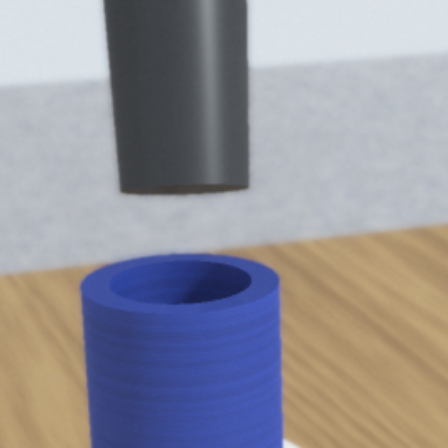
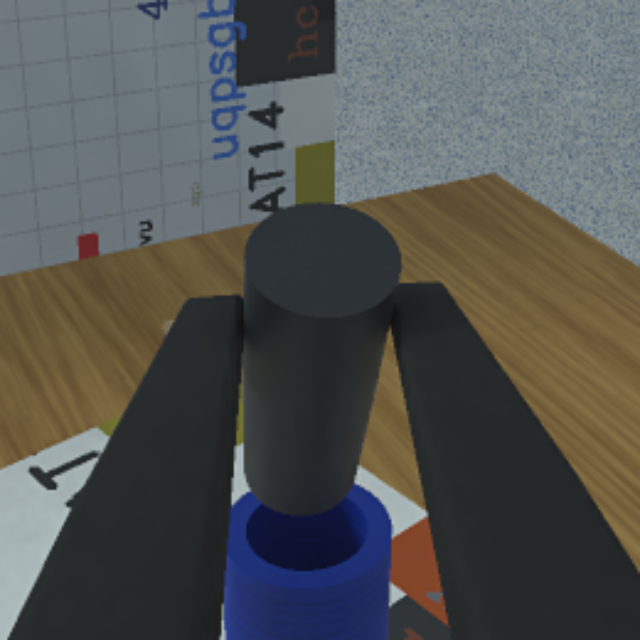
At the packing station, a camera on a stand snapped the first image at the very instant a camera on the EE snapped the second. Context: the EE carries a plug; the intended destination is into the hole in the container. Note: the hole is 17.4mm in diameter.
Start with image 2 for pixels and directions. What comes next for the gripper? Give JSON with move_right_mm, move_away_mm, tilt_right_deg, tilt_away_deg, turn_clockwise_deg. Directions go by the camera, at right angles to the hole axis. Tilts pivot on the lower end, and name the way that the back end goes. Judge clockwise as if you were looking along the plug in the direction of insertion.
{"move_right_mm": 0.9, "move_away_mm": 0.7, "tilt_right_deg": -4, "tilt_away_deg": 19, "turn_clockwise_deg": 0}
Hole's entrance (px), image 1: [180, 281]
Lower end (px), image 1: [185, 190]
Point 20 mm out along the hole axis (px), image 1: [173, 119]
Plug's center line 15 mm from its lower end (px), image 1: [178, 64]
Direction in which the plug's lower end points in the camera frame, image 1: [0.05, 1.00, 0.05]
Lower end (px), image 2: [300, 466]
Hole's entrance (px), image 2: [307, 528]
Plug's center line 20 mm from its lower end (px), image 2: [310, 376]
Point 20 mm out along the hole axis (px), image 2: [307, 410]
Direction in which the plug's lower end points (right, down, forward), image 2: [-0.13, 0.73, 0.67]
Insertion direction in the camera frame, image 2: [-0.04, 0.92, 0.40]
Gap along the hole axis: 11.3 mm
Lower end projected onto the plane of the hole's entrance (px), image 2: [300, 531]
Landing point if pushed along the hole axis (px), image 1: [189, 280]
